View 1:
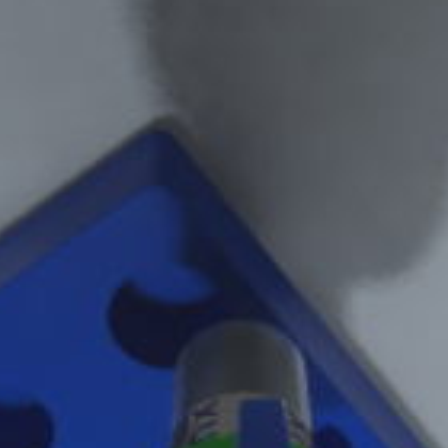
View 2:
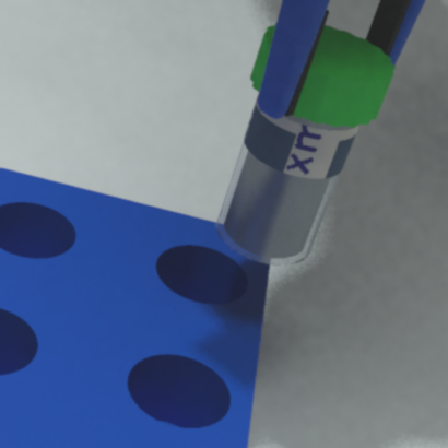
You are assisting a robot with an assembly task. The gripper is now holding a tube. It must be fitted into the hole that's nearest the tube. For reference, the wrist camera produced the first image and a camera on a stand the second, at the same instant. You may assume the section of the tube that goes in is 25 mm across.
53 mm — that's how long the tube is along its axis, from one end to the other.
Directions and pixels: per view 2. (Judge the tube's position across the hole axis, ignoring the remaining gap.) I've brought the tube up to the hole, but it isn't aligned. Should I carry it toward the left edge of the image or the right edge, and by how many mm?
The left edge, 12.3 mm
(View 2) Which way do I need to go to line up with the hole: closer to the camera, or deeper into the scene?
Deeper into the scene.
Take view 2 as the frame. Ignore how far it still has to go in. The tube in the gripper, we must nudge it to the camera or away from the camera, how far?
Away from the camera, 6.6 mm.
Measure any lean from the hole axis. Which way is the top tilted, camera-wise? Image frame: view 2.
Away from the camera.
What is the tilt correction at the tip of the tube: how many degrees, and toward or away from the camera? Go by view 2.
4° away from the camera
